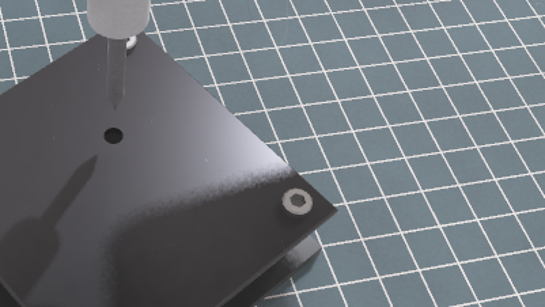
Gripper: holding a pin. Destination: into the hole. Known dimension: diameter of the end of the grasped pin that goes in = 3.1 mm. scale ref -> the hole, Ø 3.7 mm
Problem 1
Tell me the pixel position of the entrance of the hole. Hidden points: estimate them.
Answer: [113, 135]
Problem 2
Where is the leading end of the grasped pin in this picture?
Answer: [114, 109]
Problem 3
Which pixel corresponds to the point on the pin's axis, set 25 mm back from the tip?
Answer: [118, 8]
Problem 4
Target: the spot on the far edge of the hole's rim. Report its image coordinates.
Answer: [113, 127]
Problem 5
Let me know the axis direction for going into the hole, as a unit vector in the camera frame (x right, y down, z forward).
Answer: [-0.02, 0.45, 0.89]
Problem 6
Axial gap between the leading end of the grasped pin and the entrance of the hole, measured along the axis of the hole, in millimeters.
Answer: 7 mm
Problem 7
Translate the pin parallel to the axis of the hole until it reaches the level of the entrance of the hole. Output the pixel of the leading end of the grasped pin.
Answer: [113, 132]
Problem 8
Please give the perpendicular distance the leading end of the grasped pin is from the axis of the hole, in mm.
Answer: 1 mm
